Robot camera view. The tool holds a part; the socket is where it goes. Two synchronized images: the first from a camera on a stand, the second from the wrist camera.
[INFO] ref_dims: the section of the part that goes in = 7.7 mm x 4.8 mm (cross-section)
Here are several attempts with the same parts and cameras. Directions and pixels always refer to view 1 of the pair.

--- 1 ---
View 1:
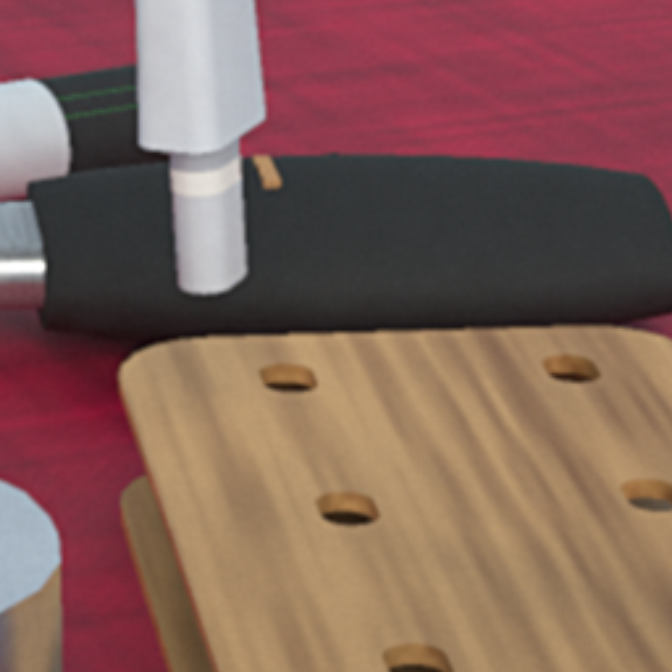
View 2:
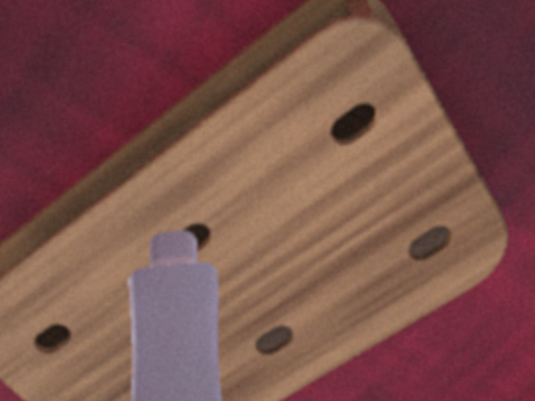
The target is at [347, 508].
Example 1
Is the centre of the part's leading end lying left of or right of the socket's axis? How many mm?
12.2 mm left
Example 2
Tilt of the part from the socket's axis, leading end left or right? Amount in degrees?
3 degrees right
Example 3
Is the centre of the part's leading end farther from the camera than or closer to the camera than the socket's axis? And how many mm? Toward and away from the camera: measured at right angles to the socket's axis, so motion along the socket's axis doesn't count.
1.9 mm farther
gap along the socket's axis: 21.1 mm

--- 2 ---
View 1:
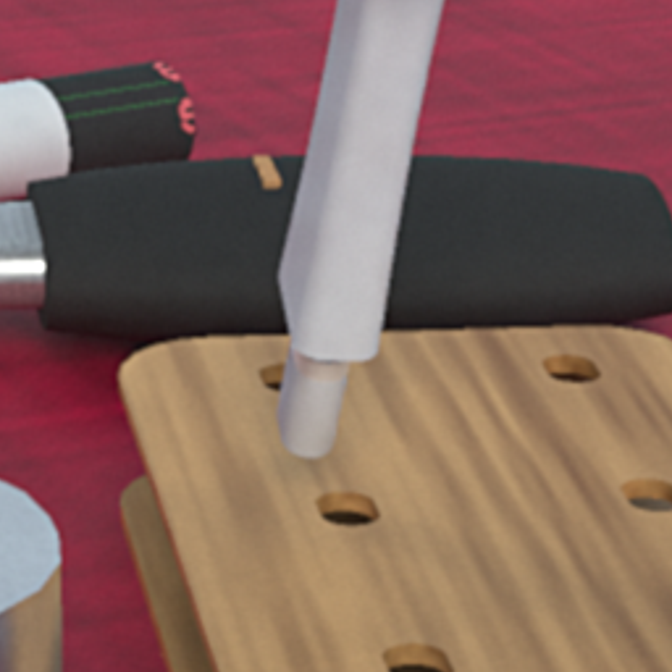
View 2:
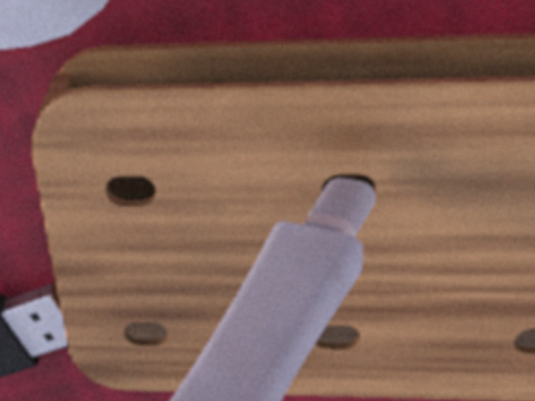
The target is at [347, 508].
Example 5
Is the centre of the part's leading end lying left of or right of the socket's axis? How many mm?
4.0 mm left
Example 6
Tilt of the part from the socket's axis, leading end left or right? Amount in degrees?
8 degrees left
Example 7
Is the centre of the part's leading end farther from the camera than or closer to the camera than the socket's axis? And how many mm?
0.5 mm closer
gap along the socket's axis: 7.7 mm

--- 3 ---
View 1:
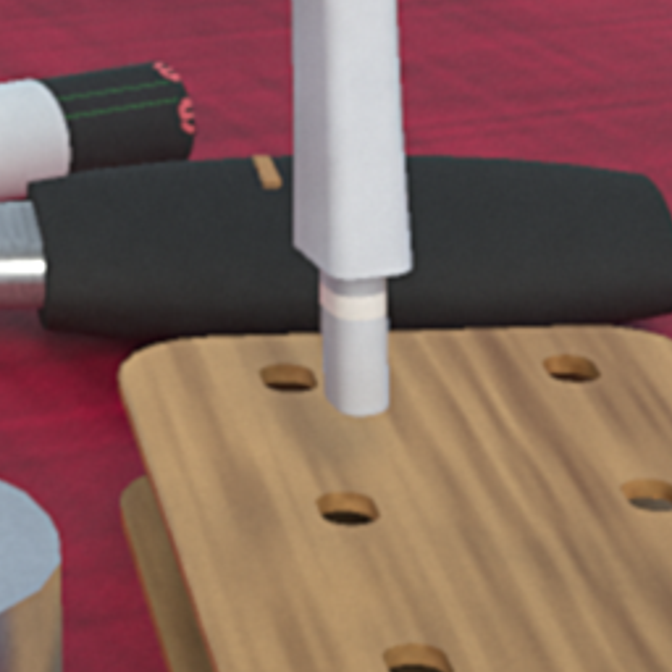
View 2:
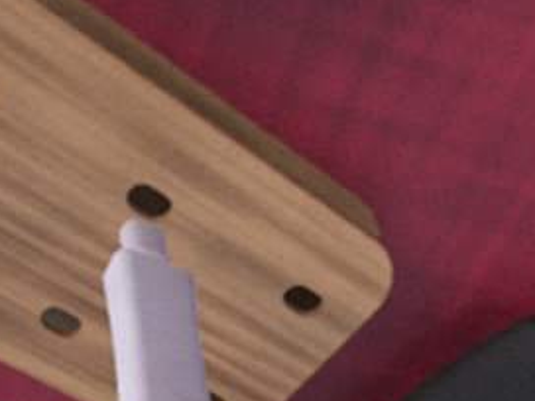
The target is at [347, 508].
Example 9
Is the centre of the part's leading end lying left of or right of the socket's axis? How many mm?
0.7 mm right
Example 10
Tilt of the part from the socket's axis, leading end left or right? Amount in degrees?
3 degrees right
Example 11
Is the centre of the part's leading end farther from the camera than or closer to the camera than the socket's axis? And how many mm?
1.2 mm closer
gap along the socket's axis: 10.9 mm

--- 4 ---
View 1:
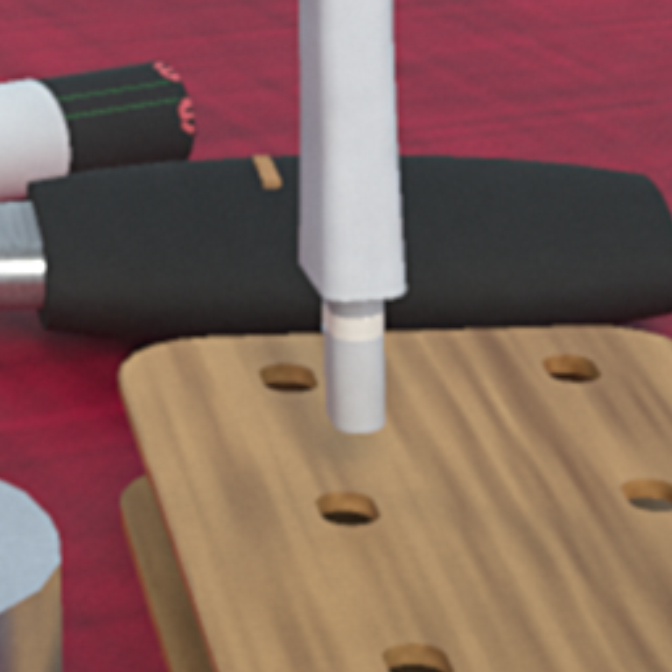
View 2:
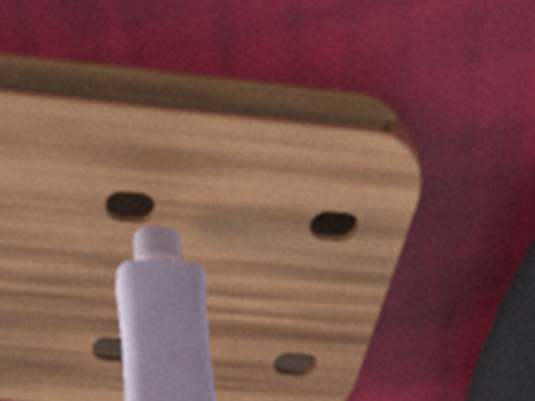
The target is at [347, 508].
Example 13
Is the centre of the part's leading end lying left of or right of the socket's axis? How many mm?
0.6 mm right
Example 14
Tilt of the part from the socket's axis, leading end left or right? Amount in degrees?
2 degrees right
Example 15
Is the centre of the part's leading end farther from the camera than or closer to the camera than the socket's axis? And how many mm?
4.6 mm farther
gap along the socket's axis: 7.0 mm

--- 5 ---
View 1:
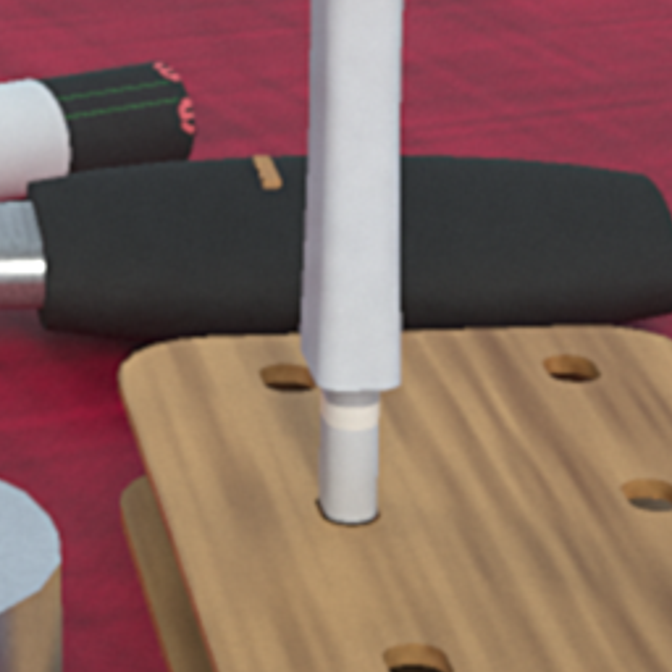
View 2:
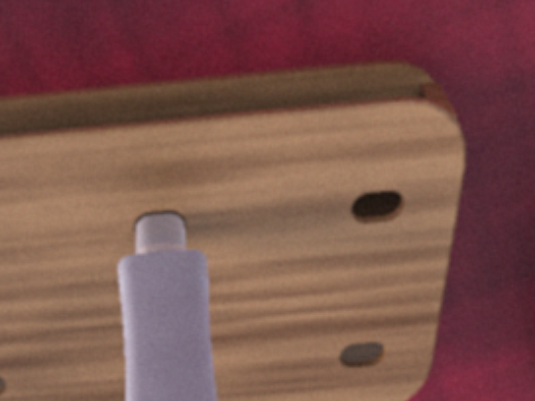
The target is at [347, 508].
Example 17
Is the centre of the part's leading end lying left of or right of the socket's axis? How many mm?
0.0 mm
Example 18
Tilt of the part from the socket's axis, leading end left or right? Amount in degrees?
0 degrees
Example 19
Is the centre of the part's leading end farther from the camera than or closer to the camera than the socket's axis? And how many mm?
0.0 mm
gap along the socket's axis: 0.2 mm

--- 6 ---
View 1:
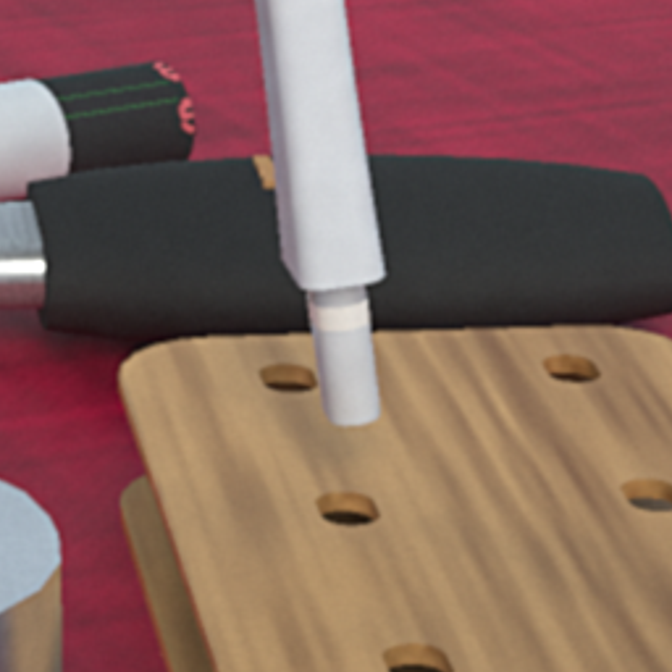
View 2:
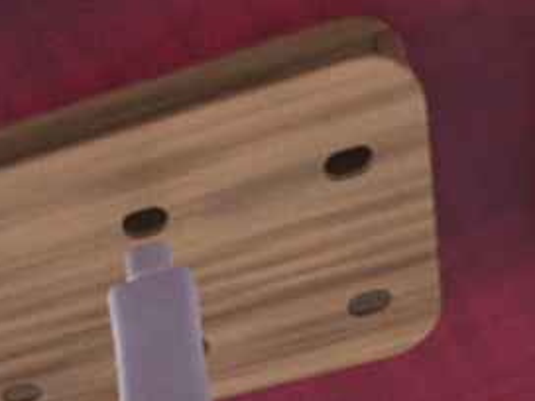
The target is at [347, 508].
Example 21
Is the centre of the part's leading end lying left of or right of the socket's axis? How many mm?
0.2 mm right
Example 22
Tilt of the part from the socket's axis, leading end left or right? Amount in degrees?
8 degrees right
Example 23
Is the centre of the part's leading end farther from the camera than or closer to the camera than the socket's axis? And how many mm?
0.1 mm farther
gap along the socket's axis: 9.4 mm
